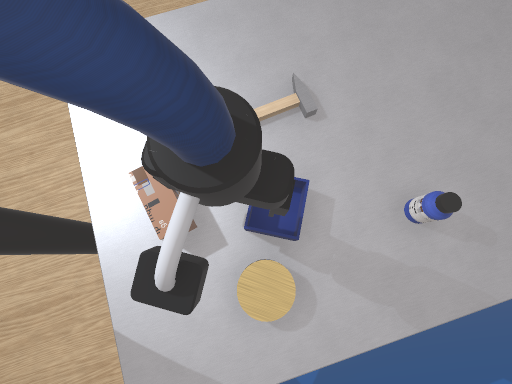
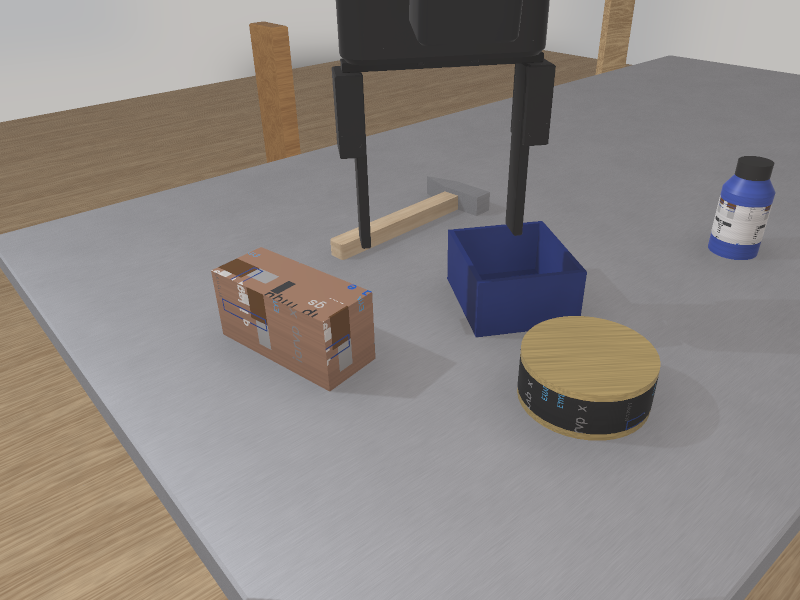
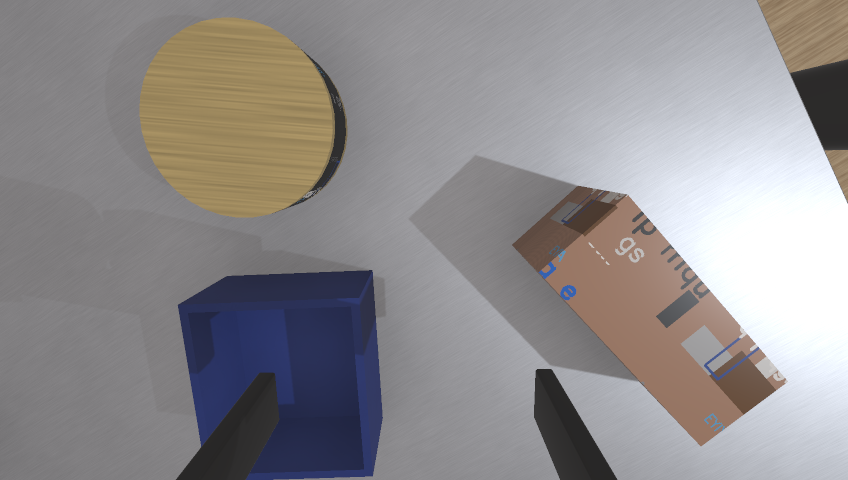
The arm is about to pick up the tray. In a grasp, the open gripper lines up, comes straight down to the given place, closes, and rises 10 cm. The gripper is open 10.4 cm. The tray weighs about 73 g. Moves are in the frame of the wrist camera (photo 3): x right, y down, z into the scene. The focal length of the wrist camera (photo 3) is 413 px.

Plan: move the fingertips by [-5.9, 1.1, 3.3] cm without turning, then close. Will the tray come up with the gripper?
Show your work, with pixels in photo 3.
Open fingertips: [181, 391] and [394, 388]
Their height above the table: 4.0 cm
Way in: clear.
The fingers overlap it by 0.7 cm from their tips.
Width at the pads: 8.1 cm
Once gripped, the pads press on it head-on.
Weight: about 73 g
Center of mass: [297, 364], 0.3 cm horizontally from the middle of where it's gripped
The pads can hold that.
Answer: Yes.
